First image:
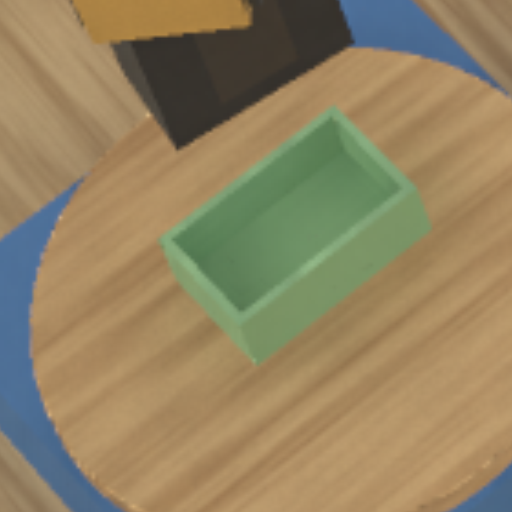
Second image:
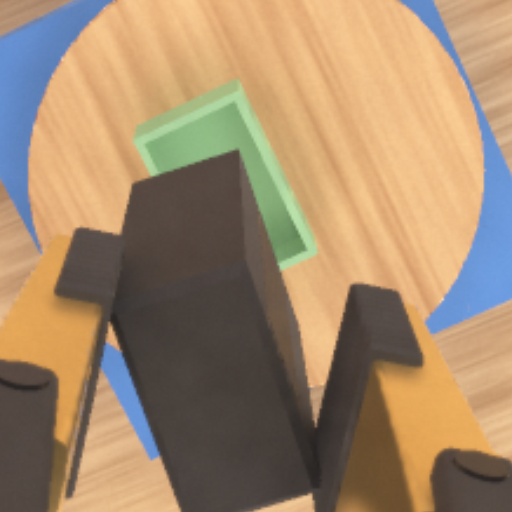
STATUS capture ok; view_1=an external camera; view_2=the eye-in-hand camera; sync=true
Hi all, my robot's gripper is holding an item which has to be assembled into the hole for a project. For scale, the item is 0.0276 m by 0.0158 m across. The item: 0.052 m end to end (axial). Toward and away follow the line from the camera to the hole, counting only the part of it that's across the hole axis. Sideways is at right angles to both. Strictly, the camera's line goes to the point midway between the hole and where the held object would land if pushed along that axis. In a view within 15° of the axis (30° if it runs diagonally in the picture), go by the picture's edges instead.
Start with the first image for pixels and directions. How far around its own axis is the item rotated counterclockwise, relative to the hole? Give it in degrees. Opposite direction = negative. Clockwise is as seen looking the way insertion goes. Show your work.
Across its tip, its midline runs from [159, 111] to [320, 13]
Matched to the hole, that would run from [165, 119] to [314, 6]
So it's rolled about 7° clockwise
Answer: -7
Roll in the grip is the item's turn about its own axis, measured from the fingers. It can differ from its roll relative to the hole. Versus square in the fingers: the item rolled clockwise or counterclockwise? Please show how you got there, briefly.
Across its tip, its midline runs from [159, 111] to [320, 13]
Square in the fingers, that would run from [148, 73] to [333, 51]
So it's rolled about 30° counterclockwise
Answer: Counterclockwise
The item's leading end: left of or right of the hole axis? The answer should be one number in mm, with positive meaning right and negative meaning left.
1.9
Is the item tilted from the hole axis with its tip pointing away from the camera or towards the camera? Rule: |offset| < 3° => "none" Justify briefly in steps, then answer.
If it were straight, the item would be seen about 36° from end-on
It's seen about 36° from end-on
Its back end leans 36 - 36 = 0°
Answer: none
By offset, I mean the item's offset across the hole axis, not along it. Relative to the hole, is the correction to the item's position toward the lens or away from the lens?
Toward the lens
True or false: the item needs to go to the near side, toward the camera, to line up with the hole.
True
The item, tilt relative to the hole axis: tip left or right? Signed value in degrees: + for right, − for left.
0
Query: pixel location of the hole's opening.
[287, 213]
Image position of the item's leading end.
[240, 62]
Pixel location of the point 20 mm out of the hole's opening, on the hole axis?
[255, 136]
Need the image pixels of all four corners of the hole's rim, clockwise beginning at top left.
[171, 239], [332, 115], [403, 187], [241, 313]
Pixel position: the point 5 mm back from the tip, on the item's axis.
[232, 42]
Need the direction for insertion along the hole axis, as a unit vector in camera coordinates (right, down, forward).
[0.14, 0.61, 0.78]
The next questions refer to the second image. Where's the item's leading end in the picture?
[216, 252]
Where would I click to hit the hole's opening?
[226, 197]
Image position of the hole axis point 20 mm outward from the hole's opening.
[227, 232]
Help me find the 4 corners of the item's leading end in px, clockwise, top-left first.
[143, 185], [233, 156], [288, 317], [200, 345]
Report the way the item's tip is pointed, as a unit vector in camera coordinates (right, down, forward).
[0.00, -0.22, 0.97]
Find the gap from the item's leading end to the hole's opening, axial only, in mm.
35.4
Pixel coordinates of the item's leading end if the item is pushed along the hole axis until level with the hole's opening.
[216, 187]
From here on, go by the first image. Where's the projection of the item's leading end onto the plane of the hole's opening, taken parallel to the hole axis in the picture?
[296, 200]
